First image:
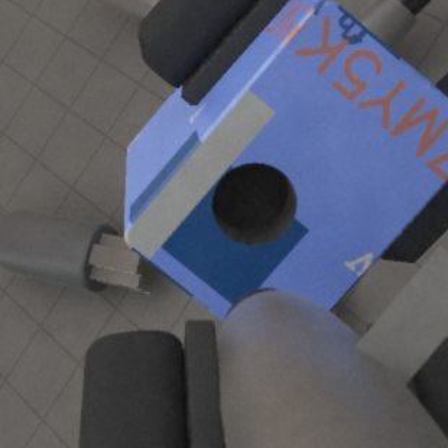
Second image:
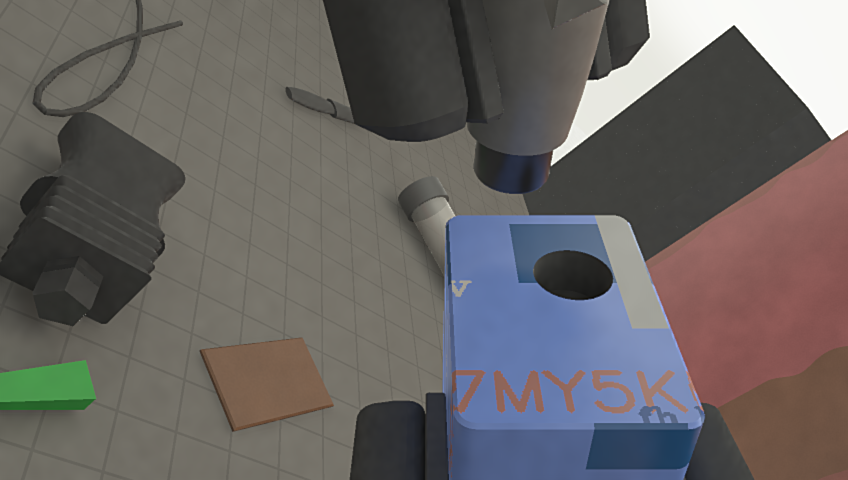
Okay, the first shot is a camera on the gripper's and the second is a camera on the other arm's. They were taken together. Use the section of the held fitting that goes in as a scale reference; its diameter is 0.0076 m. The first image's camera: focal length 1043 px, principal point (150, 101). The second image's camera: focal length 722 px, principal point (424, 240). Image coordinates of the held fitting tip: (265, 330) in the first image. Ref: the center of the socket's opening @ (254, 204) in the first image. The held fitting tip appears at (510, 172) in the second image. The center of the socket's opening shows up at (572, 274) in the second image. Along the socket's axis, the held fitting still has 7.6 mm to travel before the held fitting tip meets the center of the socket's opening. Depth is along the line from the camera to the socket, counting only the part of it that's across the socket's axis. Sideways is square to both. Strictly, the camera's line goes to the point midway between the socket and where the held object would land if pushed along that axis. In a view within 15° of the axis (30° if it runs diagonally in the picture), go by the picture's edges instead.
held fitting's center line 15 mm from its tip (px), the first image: (298, 389)
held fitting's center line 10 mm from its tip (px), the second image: (523, 83)
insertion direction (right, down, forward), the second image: [0.00, 0.80, 0.60]
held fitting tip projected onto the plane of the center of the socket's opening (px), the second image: (505, 233)
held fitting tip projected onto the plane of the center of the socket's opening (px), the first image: (255, 299)

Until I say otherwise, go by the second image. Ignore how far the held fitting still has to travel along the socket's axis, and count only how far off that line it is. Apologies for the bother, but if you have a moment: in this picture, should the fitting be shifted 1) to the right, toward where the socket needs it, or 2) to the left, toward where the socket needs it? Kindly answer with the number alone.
1

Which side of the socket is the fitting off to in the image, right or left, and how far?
Left, 7.2 mm

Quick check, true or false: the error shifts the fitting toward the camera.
False

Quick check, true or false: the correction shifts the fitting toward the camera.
True

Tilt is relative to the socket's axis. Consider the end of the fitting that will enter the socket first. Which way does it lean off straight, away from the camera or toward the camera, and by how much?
Away from the camera, 5°

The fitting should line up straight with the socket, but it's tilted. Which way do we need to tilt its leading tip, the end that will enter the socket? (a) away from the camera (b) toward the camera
b

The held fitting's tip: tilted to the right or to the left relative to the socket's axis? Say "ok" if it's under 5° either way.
ok

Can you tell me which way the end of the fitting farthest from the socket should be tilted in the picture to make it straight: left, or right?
Left
